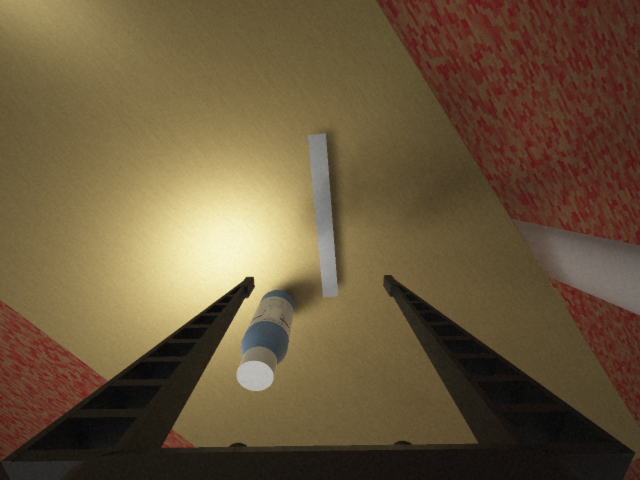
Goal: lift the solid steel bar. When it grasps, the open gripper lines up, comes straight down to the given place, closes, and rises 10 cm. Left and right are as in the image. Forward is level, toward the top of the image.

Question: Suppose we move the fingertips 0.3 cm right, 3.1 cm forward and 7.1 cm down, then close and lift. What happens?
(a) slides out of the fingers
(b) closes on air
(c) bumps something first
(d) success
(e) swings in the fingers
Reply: d

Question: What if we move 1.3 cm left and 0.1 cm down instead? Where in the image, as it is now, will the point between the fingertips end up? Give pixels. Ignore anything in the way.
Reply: (302, 280)

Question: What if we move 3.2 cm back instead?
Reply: (319, 320)

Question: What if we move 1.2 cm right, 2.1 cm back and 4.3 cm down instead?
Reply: (331, 282)
